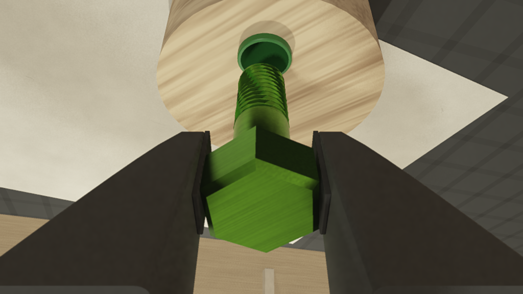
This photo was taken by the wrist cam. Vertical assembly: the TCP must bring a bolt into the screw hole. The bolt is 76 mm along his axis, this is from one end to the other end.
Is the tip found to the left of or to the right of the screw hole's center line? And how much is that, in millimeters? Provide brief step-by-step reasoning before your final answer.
Tip at (261, 83), screw hole at (264, 60)
Gap along the axis ≈ 13.6 mm
Pushed straight in, it lands at (261, 61)
Its miss has a component of 2.9 px to the left
Scale that way ≈ 2.25 px/mm
Offset = 2.9 / 2.25 = 1.3 mm
Final answer: 1.3 mm left
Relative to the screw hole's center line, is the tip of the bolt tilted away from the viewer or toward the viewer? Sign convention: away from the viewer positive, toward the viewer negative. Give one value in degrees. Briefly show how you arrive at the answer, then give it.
If it were straight, the bolt would be seen about 45° from end-on
It's seen about 27° from end-on
Its rear end leans 45 - 27 = 18° toward the viewer, so its tip points away from the viewer
Final answer: 18
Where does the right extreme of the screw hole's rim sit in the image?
(288, 60)
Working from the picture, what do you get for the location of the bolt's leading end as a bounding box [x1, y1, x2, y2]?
[240, 63, 282, 102]
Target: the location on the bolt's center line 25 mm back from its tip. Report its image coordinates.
(261, 114)
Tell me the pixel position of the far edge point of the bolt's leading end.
(261, 102)
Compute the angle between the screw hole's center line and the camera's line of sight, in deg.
42
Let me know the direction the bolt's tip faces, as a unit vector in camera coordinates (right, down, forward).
[0.00, -0.59, 0.80]
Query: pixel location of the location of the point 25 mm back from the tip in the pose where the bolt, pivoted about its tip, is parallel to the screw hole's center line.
(261, 130)
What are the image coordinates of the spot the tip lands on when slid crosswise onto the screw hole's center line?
(264, 82)
